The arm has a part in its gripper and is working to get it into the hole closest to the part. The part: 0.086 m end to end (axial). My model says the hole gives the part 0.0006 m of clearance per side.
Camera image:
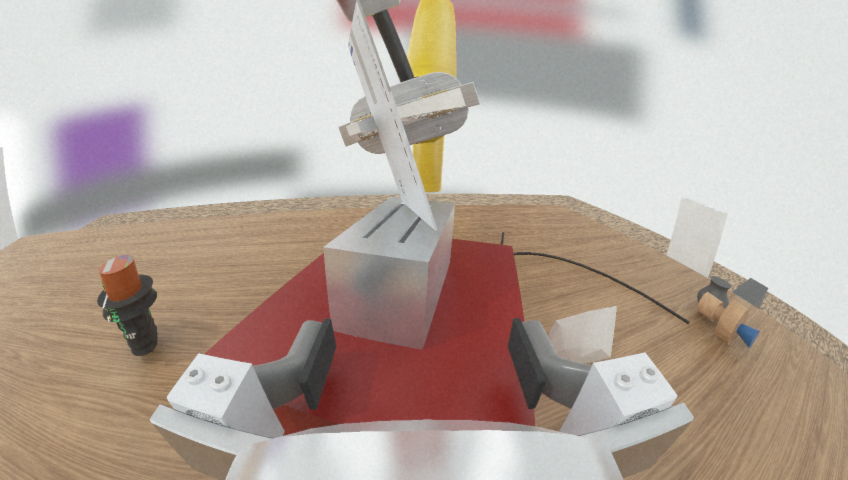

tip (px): [416, 213]
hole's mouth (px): [417, 220]
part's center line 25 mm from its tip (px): [398, 159]
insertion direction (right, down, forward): [-0.05, 0.93, 0.36]
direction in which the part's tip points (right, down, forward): [0.31, 0.87, 0.38]
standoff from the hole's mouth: 3 mm
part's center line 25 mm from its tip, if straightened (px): [419, 156]
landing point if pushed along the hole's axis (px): [416, 219]
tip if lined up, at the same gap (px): [417, 213]

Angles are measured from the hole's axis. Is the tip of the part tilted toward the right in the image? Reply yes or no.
yes

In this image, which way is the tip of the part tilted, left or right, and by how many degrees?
Right, 21 degrees

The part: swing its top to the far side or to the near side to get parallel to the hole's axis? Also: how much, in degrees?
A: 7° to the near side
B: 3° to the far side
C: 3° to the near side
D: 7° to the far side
B

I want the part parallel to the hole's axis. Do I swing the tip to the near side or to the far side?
near side

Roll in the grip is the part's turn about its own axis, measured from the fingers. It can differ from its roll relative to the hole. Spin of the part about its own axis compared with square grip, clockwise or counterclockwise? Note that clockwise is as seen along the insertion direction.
counterclockwise

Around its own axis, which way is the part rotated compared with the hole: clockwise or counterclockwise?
counterclockwise

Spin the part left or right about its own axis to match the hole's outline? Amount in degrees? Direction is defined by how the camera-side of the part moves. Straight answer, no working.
28° left
